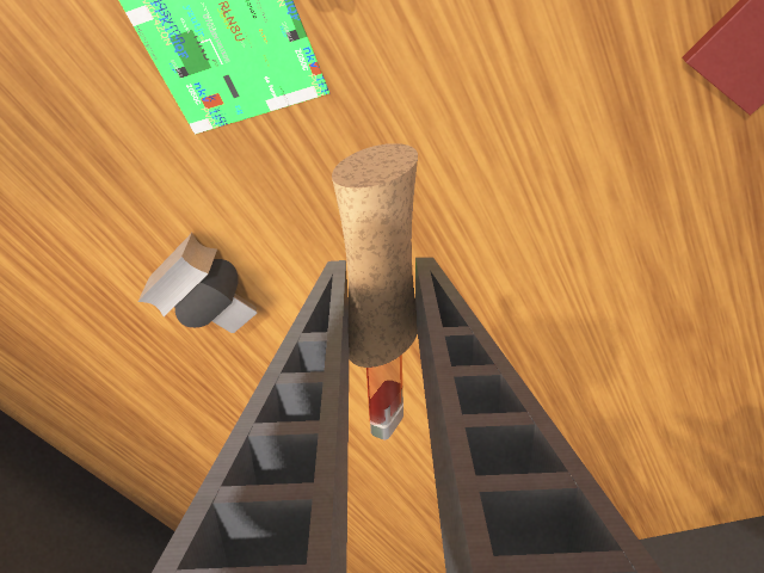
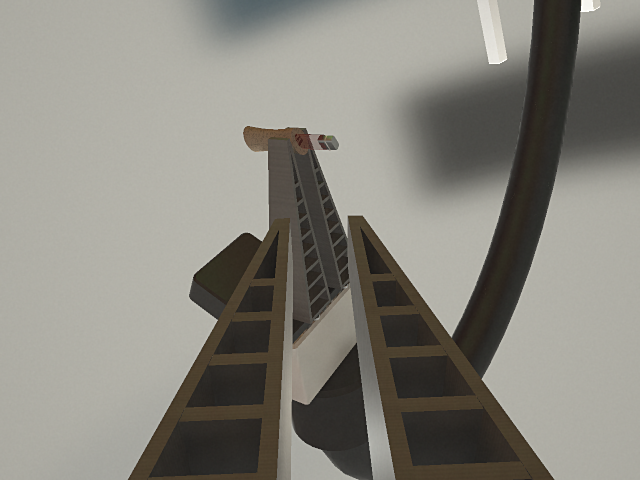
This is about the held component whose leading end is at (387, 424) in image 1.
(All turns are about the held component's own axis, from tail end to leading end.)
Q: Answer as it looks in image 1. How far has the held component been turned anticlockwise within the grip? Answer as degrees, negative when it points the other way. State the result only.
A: -30
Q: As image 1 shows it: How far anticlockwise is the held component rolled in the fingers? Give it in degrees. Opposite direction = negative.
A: -30
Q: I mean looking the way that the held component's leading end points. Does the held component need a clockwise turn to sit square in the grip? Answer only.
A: no
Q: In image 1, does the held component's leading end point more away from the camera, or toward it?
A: away
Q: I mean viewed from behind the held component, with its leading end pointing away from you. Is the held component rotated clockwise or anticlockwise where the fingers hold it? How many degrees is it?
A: clockwise, 30°
